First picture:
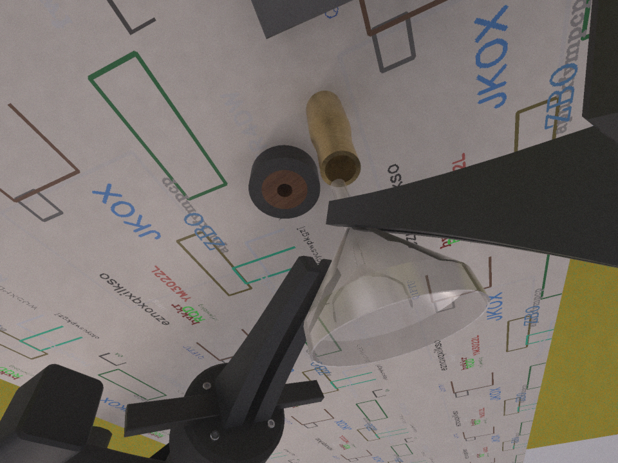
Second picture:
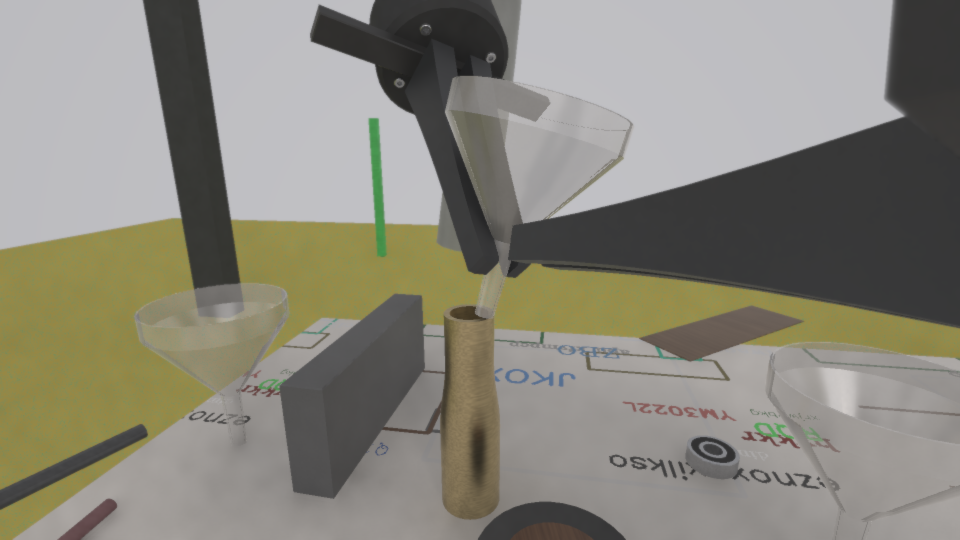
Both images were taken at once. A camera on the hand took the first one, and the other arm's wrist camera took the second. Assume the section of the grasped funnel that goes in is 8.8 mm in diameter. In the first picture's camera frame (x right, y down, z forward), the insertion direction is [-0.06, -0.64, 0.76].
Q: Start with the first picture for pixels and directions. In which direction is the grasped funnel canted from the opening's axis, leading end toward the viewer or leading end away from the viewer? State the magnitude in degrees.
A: 14° toward
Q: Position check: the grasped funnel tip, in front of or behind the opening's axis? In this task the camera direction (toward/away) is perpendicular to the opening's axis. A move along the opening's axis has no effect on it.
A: Behind
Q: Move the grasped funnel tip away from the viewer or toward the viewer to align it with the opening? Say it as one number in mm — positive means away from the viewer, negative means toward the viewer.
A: -7
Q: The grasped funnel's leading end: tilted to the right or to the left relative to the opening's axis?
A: Left
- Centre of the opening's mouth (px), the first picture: [340, 169]
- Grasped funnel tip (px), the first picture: [337, 184]
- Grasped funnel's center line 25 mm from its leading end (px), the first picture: [353, 222]
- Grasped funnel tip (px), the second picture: [484, 314]
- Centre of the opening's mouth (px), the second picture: [469, 312]
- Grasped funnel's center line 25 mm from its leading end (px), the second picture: [501, 250]
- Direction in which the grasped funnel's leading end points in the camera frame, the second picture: [-0.25, 0.94, 0.22]
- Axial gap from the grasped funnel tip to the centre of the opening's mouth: 1 mm
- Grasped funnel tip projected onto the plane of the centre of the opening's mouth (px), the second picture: [484, 317]
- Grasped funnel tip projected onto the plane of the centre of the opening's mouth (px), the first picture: [337, 183]
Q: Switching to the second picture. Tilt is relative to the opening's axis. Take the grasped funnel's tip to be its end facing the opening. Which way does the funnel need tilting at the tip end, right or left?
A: Right
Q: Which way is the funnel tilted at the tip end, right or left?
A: Left
